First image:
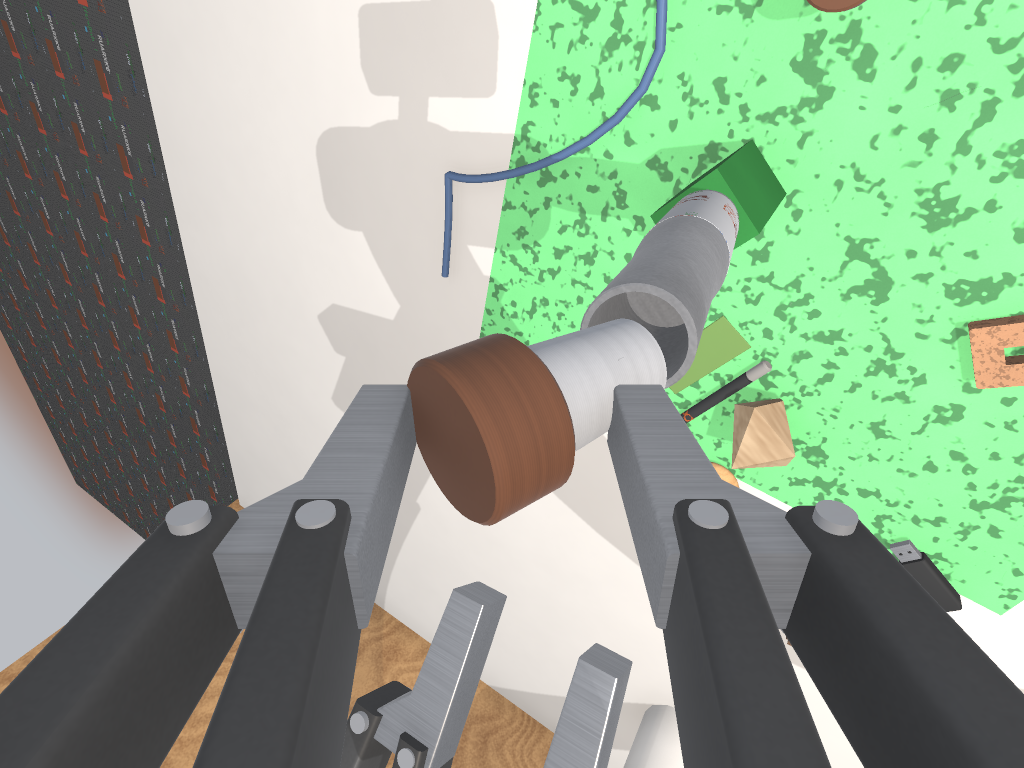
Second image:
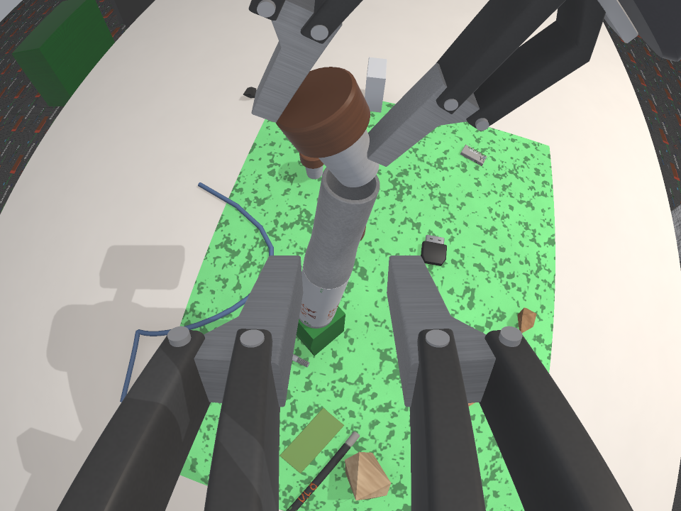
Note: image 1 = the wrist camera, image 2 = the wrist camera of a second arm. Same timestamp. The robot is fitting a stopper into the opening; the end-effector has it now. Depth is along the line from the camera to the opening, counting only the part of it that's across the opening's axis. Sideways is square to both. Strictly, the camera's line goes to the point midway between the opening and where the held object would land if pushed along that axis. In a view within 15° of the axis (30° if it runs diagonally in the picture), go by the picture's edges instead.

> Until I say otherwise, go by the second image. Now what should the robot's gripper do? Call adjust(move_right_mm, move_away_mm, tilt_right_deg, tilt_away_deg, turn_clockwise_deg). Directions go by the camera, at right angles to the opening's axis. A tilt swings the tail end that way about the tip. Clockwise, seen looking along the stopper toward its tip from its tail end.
adjust(-1.2, 1.0, 29, 14, 0)
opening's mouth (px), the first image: [635, 341]
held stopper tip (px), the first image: [630, 362]
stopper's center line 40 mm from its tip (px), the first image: [467, 436]
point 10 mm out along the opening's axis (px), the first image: [626, 357]
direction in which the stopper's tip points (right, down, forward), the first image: [0.80, -0.33, 0.50]
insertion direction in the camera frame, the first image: [0.38, -0.40, 0.83]
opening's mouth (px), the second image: [351, 180]
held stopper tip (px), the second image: [357, 168]
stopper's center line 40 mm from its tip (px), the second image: [317, 103]
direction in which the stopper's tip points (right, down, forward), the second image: [0.36, 0.37, 0.86]
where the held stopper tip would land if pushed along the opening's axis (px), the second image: [353, 182]
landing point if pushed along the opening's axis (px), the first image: [639, 347]
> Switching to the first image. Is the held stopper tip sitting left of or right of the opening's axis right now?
right
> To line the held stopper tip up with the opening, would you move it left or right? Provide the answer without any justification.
left
